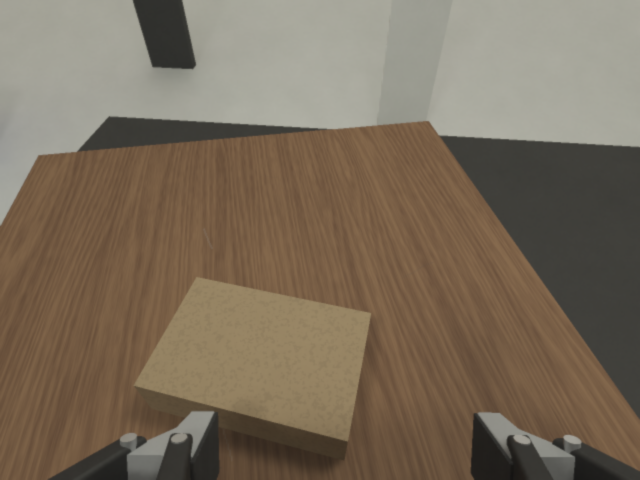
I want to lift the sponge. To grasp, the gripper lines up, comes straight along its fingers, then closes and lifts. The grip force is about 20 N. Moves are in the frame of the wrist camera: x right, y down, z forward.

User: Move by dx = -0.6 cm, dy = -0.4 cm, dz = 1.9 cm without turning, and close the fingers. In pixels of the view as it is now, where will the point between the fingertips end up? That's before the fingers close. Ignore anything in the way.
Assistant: (327, 407)

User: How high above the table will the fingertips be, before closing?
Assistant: 3.2 cm

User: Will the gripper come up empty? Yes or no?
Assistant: Yes
